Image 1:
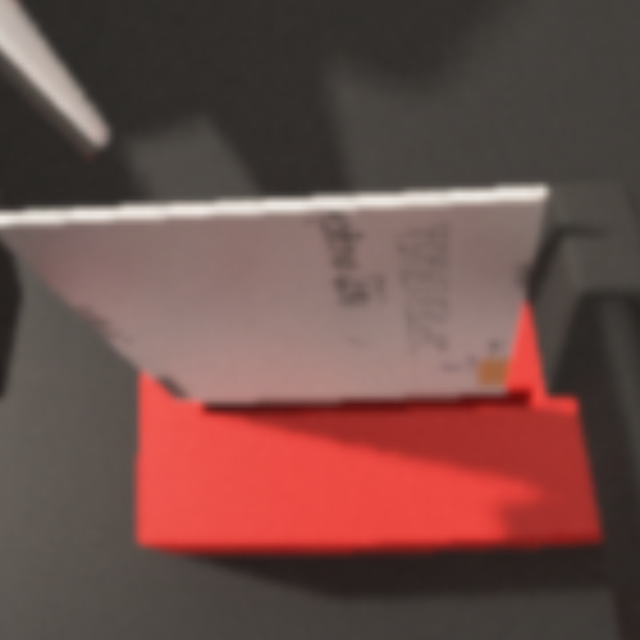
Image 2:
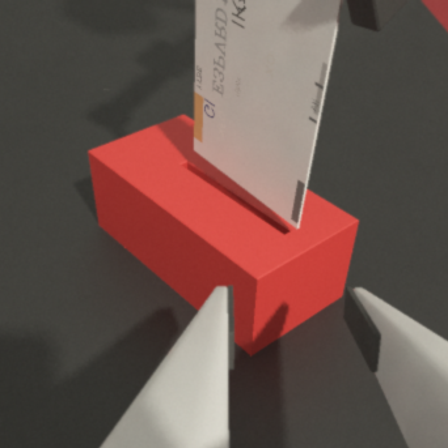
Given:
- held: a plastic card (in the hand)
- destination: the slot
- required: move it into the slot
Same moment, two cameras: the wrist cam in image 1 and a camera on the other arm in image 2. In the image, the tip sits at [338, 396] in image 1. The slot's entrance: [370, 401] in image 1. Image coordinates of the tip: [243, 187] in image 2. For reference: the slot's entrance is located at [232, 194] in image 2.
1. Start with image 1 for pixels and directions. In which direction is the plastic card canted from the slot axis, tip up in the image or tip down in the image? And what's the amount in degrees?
Down, 2 degrees
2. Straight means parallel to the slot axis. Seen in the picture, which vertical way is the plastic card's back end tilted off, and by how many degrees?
Up, 2°
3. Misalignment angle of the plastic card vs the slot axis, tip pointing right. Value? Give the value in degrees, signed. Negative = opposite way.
5
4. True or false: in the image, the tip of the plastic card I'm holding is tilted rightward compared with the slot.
True
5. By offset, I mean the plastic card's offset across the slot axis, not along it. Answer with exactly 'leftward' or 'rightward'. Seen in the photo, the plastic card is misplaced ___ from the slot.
leftward
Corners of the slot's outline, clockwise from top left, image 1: [204, 395], [535, 387], [536, 405], [203, 413]
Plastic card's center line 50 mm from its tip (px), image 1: [301, 312]
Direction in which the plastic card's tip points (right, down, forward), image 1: [0.14, 0.38, 0.91]
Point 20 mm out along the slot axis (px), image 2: [234, 144]
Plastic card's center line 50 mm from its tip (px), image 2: [256, 47]
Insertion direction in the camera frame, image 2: [-0.01, 0.70, 0.71]
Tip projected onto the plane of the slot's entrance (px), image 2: [242, 201]
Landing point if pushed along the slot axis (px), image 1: [338, 402]
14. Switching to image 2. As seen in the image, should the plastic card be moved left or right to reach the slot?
Left
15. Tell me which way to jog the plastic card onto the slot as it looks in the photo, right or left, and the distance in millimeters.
Left, 3.7 millimeters
